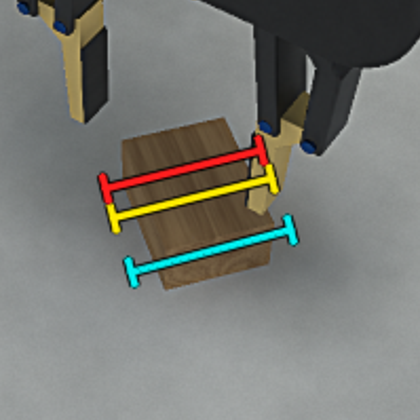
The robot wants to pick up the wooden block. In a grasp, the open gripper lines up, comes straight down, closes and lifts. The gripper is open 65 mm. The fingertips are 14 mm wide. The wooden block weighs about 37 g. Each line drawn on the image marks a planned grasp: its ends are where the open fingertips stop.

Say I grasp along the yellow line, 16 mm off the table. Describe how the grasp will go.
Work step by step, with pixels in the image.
Open fingertips: [113, 218] and [271, 178]
Way in: clear.
The fingers overlap it by 9 mm from their tips.
Width at the pads: 42 mm
Once gripped, the pads press on it head-on.
Weight: about 37 g
Center of mass: [195, 202], 1 mm horizontally from the middle of where it's gripped
The pads can hold that.
Answer: It's held firmly, and lifts cleanly.
